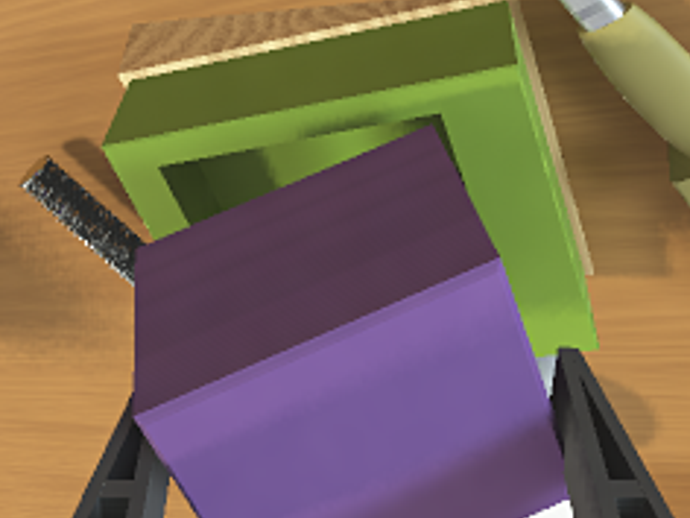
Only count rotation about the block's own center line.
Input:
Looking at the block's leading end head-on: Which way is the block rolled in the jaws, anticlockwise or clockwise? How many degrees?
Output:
19° clockwise
